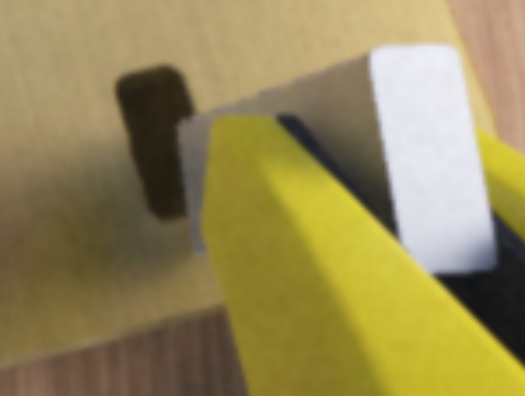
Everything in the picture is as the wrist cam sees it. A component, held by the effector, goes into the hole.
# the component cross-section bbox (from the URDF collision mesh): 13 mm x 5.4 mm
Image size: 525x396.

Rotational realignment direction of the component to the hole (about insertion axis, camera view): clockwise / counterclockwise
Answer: counterclockwise

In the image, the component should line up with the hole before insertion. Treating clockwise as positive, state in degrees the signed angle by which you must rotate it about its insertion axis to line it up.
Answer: -11°

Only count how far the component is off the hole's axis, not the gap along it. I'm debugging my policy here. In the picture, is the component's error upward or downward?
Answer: Downward

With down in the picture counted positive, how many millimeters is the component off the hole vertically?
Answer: 5 mm

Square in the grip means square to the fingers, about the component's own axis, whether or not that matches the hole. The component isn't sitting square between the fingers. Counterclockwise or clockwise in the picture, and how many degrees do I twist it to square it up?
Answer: Clockwise, 3°

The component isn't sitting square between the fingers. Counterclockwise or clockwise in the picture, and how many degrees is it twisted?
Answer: Counterclockwise, 3°

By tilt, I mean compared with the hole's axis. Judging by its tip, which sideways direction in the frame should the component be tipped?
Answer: Right

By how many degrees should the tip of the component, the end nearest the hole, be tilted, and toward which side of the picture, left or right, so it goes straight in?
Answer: 2° to the right

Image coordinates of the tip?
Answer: (212, 187)

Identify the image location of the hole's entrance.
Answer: (167, 142)

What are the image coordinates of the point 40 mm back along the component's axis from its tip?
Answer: (412, 158)

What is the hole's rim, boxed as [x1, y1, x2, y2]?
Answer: [110, 62, 225, 225]

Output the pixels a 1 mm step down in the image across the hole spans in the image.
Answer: 10.2

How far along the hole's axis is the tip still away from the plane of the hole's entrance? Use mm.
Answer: Hard to tell when looking along the axis: about 0 to 10 mm. A side view would help.

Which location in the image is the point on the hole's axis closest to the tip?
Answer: (175, 138)

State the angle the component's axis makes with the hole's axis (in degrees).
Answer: 2°
